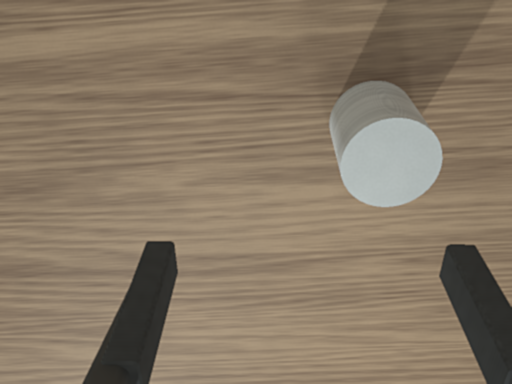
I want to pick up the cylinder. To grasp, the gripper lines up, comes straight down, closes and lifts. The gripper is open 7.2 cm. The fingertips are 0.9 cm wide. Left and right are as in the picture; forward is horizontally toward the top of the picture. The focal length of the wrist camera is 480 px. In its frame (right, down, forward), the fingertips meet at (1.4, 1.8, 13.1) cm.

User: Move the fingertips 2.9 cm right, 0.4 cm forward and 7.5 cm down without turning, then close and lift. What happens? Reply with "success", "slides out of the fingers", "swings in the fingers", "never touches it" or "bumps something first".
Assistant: success

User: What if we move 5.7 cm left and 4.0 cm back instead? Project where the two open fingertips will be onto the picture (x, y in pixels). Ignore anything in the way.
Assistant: (11, 352) and (235, 356)

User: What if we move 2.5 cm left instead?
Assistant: (85, 255) and (347, 258)
